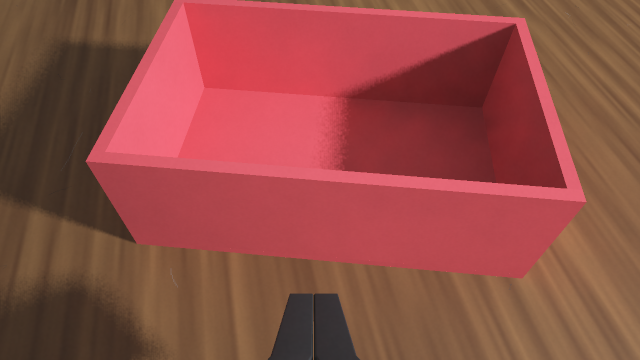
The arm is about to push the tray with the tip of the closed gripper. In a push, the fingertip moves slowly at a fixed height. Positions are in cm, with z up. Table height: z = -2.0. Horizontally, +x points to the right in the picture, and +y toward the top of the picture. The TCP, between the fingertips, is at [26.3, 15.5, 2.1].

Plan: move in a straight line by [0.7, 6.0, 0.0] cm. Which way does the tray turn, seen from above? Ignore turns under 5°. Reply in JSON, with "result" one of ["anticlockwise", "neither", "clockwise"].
{"result": "neither"}

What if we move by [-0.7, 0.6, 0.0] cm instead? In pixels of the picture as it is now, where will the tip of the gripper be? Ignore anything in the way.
[284, 312]

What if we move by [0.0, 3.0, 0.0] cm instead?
[314, 225]

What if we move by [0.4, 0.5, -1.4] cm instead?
[329, 339]

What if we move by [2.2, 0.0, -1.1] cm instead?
[404, 355]

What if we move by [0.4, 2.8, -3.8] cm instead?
[327, 294]

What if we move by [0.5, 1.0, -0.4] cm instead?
[335, 305]

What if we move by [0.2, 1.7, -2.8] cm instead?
[320, 313]
